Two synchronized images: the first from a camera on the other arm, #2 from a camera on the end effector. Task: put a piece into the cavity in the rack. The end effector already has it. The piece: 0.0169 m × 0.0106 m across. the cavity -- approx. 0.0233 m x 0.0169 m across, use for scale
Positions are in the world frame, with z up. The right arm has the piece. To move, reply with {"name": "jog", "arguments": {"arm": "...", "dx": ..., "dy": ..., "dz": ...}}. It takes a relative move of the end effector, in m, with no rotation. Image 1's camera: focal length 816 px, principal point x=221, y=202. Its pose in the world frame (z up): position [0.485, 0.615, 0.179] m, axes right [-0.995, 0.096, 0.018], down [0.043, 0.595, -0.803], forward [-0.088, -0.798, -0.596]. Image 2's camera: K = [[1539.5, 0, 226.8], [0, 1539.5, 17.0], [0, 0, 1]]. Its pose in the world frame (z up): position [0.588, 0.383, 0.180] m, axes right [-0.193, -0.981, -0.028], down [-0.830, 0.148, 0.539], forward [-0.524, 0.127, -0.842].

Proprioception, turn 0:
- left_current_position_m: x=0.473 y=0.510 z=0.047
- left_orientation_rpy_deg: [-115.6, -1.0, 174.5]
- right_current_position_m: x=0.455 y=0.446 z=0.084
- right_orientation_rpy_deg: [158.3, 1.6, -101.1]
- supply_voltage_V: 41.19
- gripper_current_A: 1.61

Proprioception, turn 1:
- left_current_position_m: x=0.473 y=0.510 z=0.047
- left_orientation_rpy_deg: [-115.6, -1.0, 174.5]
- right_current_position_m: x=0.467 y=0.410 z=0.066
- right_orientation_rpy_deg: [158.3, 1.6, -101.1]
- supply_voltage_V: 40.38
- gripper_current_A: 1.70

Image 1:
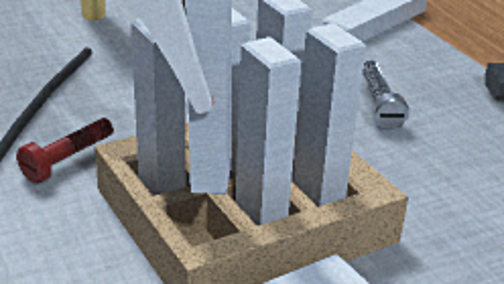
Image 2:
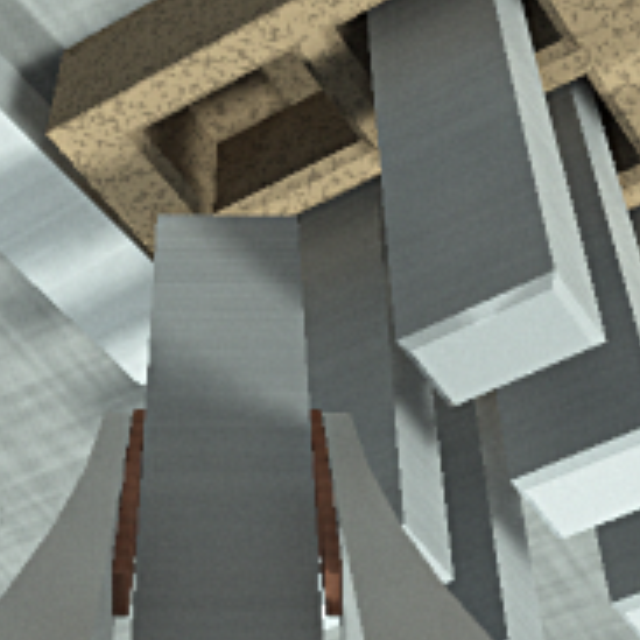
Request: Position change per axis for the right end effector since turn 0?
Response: x=0.012 y=-0.036 z=-0.018

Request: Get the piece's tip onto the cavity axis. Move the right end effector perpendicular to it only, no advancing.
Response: {"name": "jog", "arguments": {"arm": "right", "dx": 0.003, "dy": -0.003, "dz": 0.000}}
